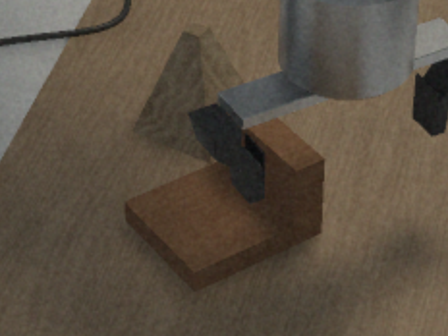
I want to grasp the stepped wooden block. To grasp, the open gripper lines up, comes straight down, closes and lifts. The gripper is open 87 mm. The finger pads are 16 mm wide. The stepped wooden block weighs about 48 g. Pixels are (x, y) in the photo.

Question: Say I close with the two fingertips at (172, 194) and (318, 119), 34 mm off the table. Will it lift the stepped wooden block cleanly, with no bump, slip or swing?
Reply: Yes.
